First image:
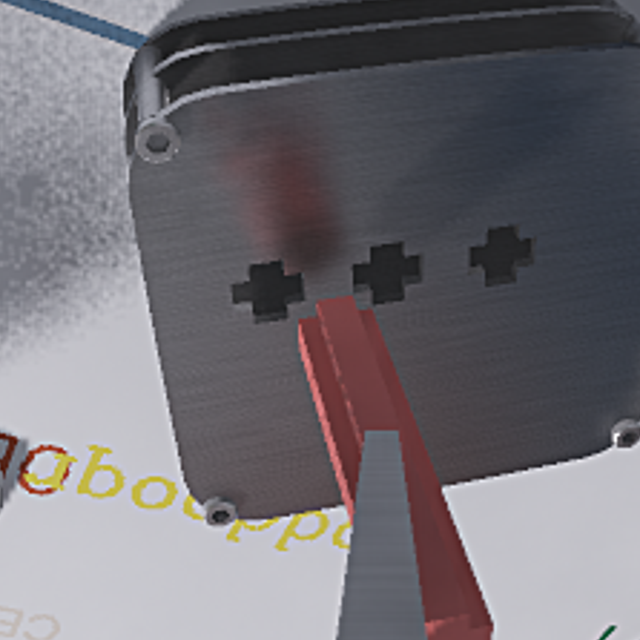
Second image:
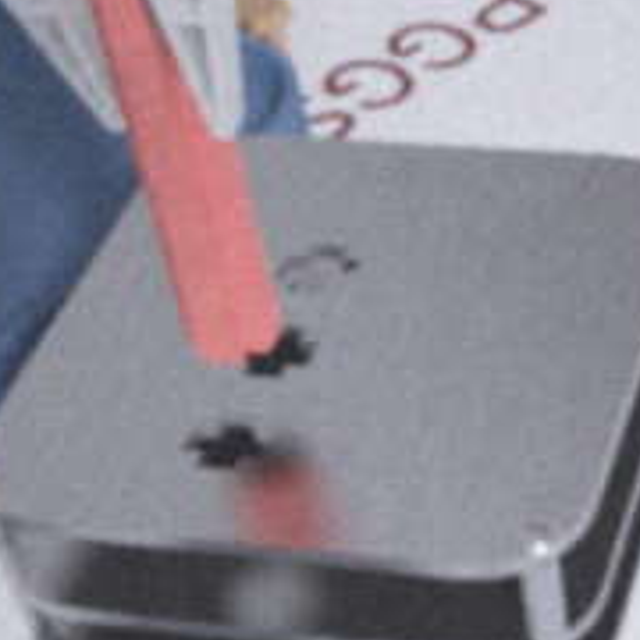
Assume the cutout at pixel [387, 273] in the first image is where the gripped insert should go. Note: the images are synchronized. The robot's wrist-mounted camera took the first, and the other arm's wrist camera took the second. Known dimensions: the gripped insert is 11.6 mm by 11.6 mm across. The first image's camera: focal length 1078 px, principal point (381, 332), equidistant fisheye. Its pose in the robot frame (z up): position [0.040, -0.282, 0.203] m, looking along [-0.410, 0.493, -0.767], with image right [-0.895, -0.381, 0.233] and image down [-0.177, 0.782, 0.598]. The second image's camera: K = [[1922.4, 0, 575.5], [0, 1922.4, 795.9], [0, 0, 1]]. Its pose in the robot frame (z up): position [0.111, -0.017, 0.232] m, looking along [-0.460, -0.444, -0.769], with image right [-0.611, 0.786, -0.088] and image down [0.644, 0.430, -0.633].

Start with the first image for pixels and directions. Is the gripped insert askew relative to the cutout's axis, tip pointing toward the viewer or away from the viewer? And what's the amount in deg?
toward, 0.2°
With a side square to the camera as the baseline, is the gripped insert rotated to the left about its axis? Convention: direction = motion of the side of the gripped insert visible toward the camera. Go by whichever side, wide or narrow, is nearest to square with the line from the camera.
no
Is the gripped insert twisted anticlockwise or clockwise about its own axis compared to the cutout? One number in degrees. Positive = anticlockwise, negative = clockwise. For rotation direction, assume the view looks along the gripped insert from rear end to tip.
-1.3
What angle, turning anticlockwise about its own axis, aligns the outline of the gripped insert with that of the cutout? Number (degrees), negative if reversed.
1.3
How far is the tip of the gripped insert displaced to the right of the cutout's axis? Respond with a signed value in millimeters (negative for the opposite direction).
-10.9
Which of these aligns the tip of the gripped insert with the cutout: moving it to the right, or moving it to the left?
right
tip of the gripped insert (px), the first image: (335, 328)
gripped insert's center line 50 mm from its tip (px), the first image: (418, 575)
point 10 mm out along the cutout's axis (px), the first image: (403, 309)
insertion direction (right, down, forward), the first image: [-0.23, -0.60, 0.77]
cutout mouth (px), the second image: (274, 351)
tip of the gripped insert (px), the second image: (235, 336)
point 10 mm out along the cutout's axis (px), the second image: (259, 293)
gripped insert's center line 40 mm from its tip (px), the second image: (162, 64)
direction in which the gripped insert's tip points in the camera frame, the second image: [0.08, 0.63, 0.77]
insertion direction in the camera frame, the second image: [0.09, 0.63, 0.77]
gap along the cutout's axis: 11.1 mm
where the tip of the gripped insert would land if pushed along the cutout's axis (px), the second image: (253, 400)
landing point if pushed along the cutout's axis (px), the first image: (321, 287)
